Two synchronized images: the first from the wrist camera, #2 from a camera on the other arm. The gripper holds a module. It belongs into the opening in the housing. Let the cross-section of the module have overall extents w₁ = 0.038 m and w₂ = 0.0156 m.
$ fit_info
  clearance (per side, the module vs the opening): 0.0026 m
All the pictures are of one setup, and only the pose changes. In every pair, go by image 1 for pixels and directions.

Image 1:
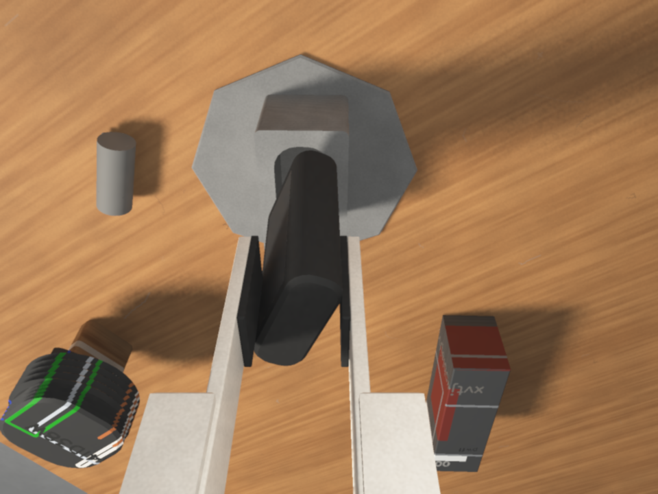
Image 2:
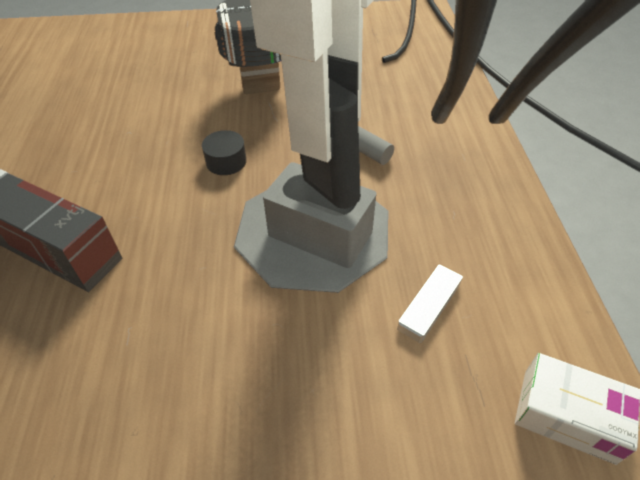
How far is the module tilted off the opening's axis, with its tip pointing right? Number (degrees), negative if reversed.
-3
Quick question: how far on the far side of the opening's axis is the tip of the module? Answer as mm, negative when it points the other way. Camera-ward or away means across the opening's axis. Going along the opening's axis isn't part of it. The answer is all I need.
-7.2
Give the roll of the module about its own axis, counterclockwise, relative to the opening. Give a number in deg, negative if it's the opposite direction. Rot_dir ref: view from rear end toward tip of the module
-23
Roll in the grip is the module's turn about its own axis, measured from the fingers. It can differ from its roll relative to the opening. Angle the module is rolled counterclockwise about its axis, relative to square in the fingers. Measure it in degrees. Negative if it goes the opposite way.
-23

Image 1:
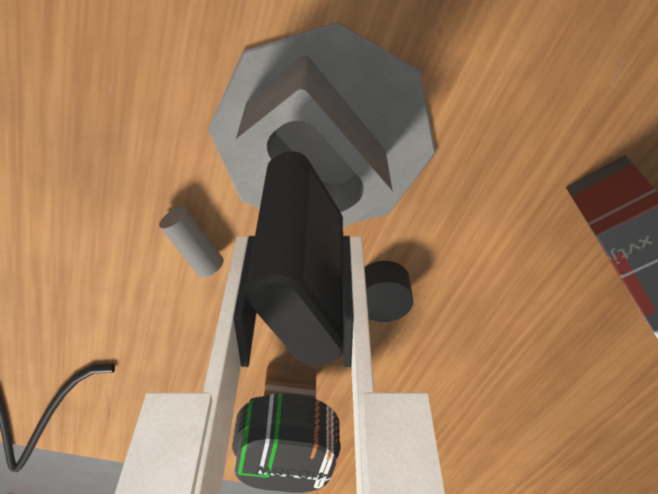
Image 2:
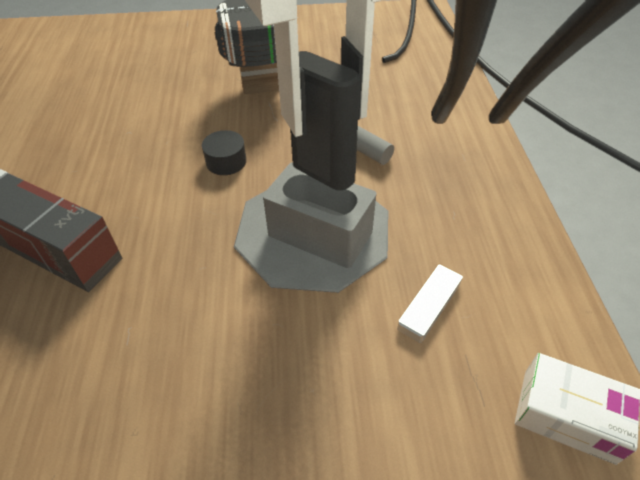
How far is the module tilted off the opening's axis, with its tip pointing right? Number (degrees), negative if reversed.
0
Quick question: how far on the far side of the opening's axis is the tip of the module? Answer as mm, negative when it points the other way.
2.9
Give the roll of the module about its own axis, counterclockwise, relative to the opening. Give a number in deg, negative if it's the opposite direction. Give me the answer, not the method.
-12
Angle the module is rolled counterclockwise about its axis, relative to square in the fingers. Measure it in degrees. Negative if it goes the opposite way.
27

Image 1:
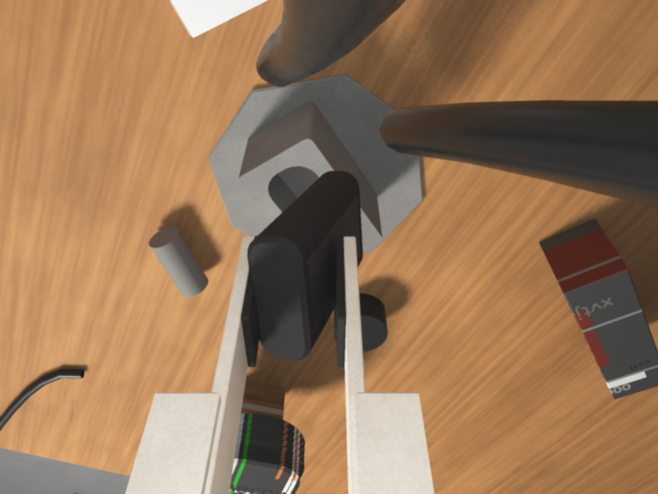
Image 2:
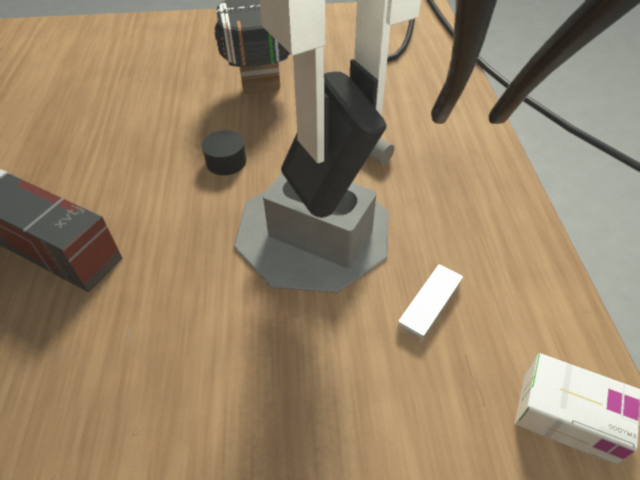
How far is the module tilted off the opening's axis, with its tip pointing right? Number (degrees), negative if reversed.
17
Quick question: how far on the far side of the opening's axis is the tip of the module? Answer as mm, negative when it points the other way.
-5.3
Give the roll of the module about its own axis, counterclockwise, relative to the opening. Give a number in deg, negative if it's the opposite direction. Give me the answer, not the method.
-26
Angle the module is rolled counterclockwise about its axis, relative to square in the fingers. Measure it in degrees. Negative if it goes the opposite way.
4

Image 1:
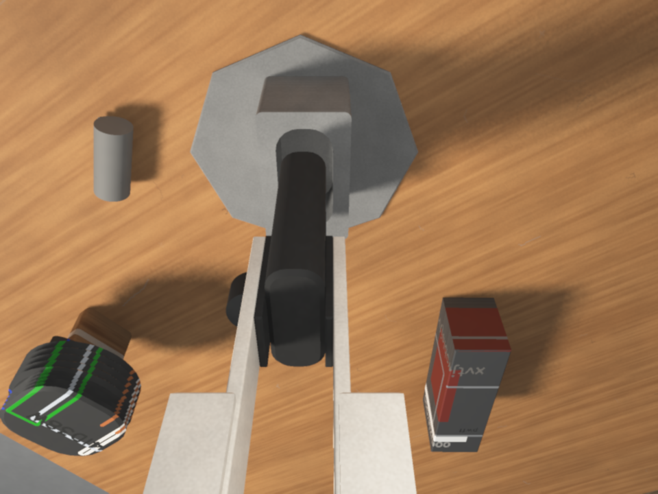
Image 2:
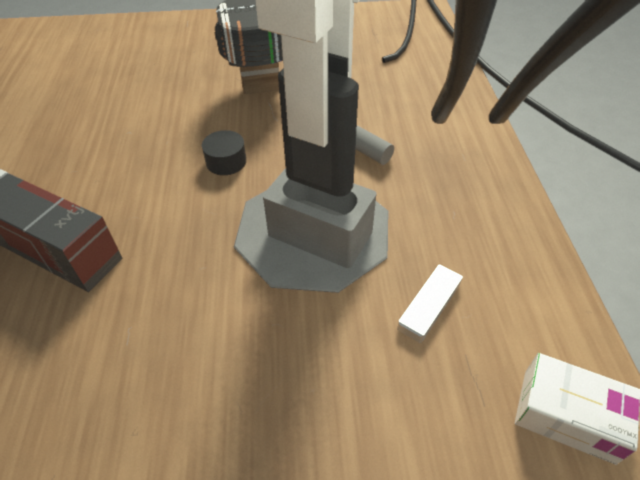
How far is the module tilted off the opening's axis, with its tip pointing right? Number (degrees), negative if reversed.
0
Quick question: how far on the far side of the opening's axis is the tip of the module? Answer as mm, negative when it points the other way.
0.0
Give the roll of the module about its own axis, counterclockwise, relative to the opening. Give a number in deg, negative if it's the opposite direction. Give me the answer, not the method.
0
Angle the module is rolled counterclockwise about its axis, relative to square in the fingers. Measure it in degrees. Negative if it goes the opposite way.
0

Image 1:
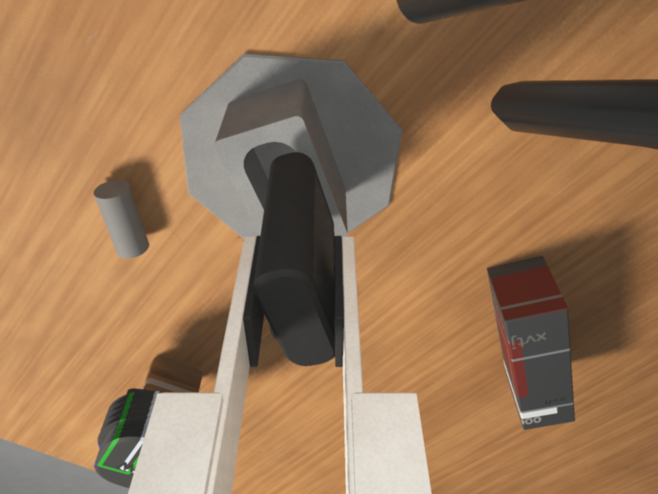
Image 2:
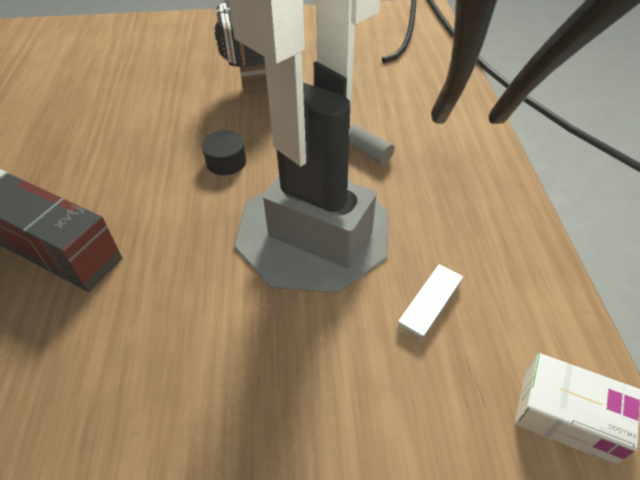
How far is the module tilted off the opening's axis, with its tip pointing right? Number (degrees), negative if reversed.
-1
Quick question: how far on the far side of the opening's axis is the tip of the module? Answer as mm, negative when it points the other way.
-3.7
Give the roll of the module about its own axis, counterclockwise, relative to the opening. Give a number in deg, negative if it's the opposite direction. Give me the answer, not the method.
-3
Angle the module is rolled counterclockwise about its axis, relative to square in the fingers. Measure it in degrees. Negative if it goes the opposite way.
16
